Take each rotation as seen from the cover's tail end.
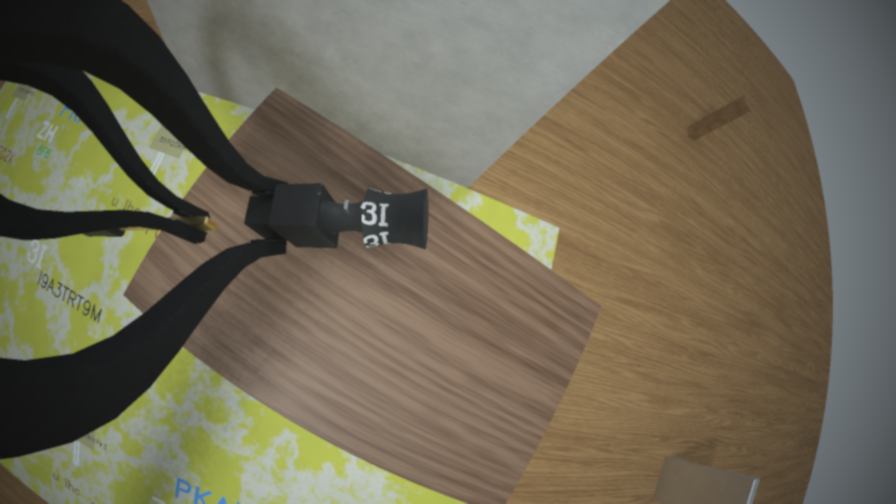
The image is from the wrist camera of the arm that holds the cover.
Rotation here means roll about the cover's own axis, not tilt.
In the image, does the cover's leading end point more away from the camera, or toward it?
Away
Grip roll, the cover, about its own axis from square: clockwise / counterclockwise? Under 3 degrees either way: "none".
Clockwise
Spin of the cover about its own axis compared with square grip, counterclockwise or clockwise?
Clockwise
